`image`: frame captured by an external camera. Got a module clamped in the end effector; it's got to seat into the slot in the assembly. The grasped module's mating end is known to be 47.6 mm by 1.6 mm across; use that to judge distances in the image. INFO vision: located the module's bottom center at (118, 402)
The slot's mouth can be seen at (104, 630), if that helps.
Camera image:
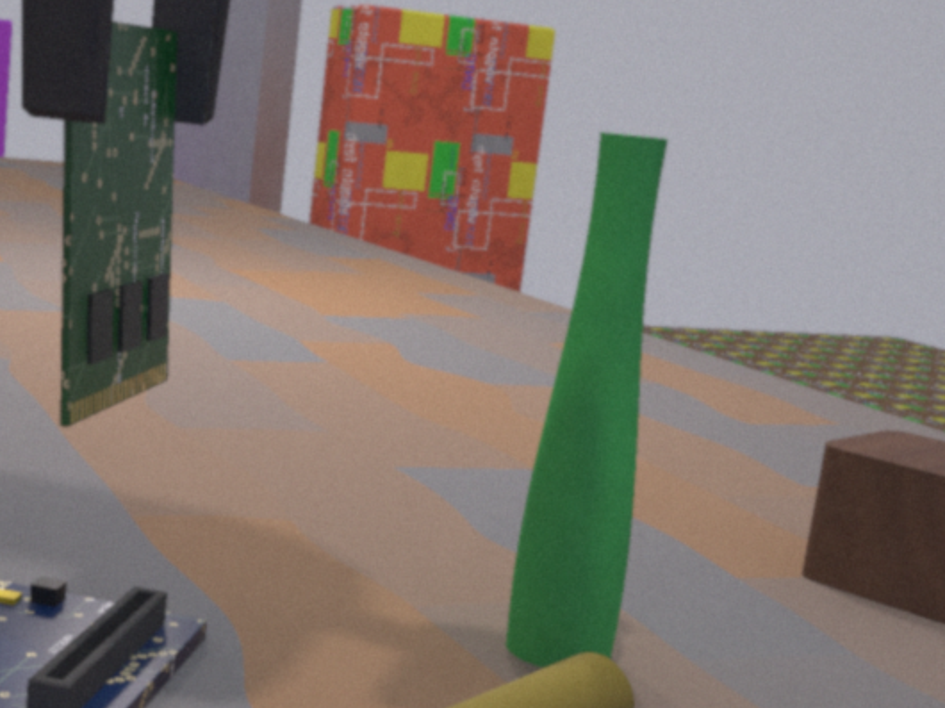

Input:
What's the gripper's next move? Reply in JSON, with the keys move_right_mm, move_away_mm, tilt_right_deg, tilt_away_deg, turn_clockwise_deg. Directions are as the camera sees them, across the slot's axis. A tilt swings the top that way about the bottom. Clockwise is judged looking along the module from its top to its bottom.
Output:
{"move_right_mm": 0.8, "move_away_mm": -7.9, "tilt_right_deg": 3, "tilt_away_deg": -1, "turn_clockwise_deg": -3}
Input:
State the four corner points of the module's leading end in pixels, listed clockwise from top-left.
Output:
(60, 426), (159, 380), (167, 381), (69, 427)
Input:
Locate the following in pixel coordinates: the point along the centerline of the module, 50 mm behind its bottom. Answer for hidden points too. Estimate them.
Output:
(123, 132)
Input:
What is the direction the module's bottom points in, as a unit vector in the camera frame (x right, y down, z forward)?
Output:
[-0.04, 0.98, 0.20]
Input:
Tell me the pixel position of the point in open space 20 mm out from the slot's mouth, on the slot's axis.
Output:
(112, 529)
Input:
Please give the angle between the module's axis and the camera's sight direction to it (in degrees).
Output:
78°
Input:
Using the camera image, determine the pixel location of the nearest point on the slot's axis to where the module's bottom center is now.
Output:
(121, 411)
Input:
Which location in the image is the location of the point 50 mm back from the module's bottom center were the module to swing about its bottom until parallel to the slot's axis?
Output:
(139, 134)
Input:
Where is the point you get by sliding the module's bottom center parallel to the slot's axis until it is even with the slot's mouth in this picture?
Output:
(101, 615)
